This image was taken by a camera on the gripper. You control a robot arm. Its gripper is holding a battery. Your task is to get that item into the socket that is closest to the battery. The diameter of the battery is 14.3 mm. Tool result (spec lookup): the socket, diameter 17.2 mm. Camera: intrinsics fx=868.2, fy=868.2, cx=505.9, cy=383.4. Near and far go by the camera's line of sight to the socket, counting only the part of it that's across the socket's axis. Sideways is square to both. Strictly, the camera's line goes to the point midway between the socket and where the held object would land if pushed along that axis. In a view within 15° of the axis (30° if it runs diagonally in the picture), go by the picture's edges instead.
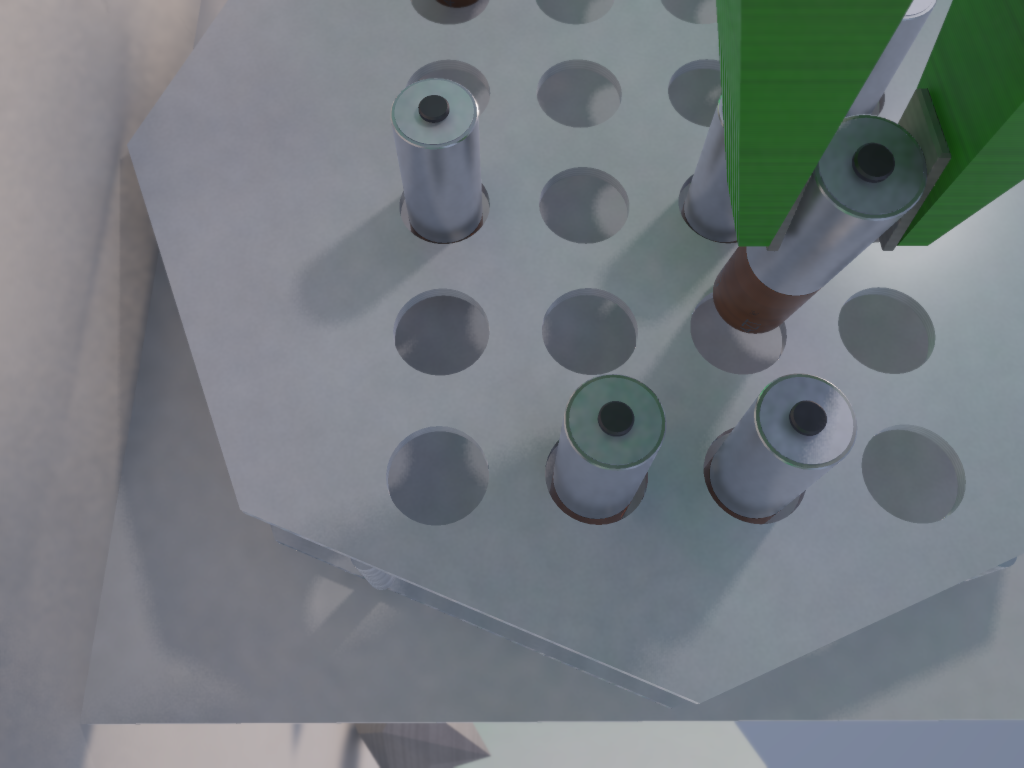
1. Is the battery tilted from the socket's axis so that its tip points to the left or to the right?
left
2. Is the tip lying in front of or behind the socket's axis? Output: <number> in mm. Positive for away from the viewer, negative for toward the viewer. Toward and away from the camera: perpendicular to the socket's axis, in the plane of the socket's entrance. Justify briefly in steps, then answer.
Tip at (751, 296), socket at (738, 330)
Gap along the axis ≈ 2.2 mm
Pushed straight in, it lands at (748, 301)
Its miss has a component of 29.9 px away from the viewer
Scale that way ≈ 4.88 px/mm
Offset = 29.9 / 4.88 = 6.1 mm
Final answer: 6.1
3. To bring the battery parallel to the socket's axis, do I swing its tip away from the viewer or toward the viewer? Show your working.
If it were straight, the battery would be seen about 32° from end-on
It's seen about 25° from end-on
Its tail end leans 32 - 25 = 7° toward the viewer, so its tip points away from the viewer
Final answer: toward
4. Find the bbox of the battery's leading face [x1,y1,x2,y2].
[712, 258, 791, 334]
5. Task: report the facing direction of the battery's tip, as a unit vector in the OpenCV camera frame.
[-0.02, 0.22, 0.97]
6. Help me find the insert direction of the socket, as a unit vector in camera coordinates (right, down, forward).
[0.00, 0.38, 0.93]
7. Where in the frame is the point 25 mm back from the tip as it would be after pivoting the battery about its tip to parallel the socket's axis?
(795, 218)
